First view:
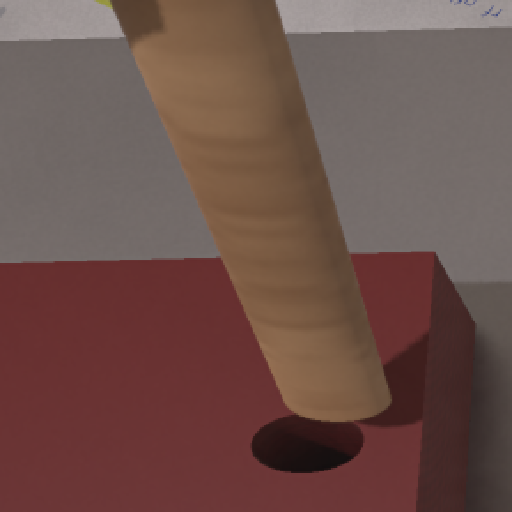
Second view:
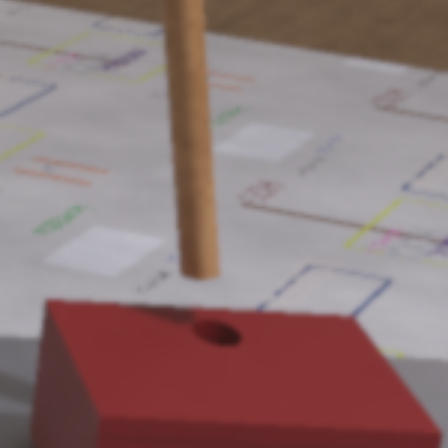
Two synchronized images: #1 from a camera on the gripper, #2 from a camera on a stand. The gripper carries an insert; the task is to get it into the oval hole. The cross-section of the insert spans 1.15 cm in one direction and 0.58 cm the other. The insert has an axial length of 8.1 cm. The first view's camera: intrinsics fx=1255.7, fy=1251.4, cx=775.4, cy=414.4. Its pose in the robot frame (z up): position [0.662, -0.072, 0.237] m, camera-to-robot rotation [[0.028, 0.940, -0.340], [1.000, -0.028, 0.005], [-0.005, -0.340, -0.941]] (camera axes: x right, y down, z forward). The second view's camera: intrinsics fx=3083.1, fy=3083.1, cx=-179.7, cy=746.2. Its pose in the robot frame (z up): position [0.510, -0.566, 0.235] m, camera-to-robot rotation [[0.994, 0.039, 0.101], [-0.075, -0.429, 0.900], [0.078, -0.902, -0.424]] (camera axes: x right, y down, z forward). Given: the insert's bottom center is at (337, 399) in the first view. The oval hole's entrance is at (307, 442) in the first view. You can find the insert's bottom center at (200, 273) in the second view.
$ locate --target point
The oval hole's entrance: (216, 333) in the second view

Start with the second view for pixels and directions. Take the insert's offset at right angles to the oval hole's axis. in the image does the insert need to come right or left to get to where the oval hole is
right

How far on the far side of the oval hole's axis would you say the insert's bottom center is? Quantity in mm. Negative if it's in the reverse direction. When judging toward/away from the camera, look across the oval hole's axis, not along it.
5

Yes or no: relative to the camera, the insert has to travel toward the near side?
Yes

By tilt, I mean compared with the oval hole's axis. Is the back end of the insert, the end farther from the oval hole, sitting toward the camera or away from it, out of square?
Away from it

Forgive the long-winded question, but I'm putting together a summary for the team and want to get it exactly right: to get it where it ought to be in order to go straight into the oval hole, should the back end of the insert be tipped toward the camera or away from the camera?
Toward

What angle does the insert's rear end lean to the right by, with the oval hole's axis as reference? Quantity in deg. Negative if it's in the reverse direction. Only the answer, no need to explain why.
-11

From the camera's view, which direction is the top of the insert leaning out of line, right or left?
Left
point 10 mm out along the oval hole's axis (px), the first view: (274, 413)
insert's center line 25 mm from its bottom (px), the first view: (288, 263)
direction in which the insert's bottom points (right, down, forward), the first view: [-0.12, 0.50, 0.86]
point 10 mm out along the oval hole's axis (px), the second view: (225, 268)
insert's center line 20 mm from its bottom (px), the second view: (191, 140)
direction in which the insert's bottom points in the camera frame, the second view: [0.11, 0.94, 0.32]
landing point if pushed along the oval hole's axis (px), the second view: (193, 320)
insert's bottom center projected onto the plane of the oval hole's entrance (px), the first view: (359, 421)

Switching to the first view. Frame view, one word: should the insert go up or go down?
down

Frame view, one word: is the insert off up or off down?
up
